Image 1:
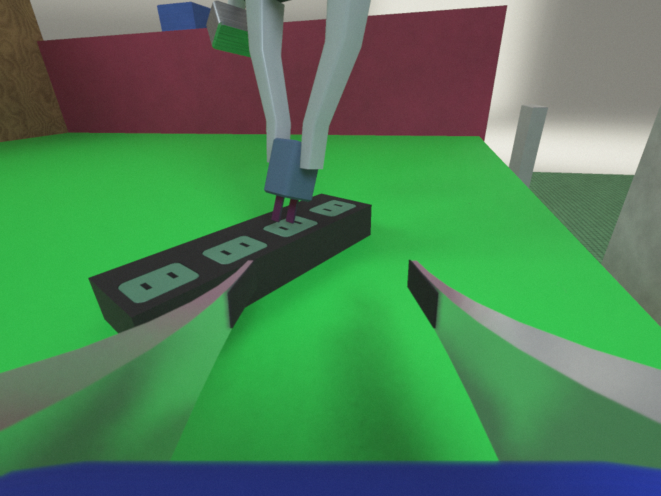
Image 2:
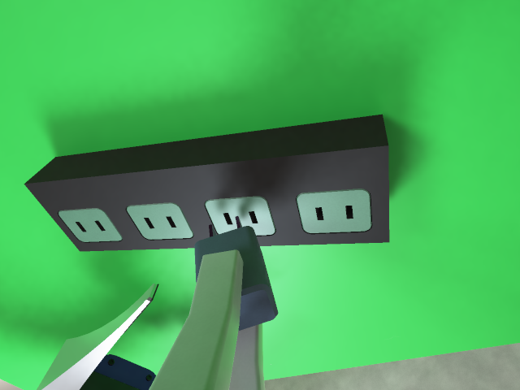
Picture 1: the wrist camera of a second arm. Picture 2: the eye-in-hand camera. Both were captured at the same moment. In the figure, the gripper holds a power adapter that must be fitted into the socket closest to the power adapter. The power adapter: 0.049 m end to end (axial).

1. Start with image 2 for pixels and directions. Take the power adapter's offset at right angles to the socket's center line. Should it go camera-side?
Yes.
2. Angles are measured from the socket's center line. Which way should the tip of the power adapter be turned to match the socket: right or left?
Right
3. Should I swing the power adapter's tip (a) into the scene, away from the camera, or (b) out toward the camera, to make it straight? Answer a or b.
b
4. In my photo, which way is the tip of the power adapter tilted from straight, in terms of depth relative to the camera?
Away from the camera
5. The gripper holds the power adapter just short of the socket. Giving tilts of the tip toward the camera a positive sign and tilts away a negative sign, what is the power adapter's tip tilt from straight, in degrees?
-11°
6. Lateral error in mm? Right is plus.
-6 mm
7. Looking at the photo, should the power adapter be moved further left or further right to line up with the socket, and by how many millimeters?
Further right, 6 mm
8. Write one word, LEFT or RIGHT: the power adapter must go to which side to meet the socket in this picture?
RIGHT
